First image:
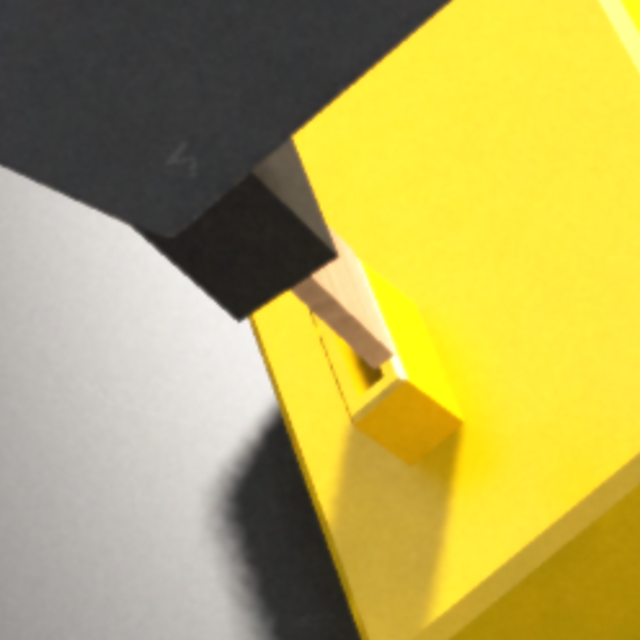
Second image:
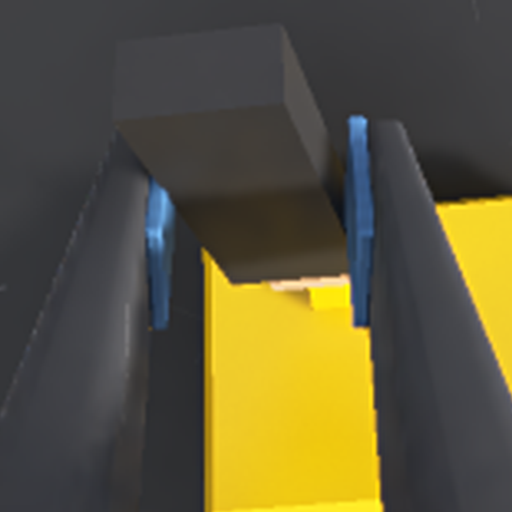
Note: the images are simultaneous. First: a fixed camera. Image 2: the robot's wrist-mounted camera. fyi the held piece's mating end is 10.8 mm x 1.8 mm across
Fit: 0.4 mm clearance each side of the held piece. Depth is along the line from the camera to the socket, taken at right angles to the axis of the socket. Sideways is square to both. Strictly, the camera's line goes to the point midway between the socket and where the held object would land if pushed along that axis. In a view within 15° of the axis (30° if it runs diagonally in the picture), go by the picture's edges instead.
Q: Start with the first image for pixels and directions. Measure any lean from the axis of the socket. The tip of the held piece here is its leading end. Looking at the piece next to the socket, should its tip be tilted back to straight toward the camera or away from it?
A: Its tip should be tilted back toward the camera.

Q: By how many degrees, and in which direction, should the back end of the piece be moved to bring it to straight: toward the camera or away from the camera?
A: 8°, away from the camera

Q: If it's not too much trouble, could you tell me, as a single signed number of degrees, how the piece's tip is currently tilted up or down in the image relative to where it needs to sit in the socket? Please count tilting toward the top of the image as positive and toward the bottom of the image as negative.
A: -5°

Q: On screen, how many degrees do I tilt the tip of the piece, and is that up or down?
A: 5°, up

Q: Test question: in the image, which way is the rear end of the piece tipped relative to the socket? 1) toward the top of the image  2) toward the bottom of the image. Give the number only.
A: 1

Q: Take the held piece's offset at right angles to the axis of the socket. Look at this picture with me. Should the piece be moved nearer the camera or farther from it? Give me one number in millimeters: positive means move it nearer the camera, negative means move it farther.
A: -7 mm

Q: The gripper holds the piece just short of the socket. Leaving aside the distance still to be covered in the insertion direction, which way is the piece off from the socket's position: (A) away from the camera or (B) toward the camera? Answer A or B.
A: B
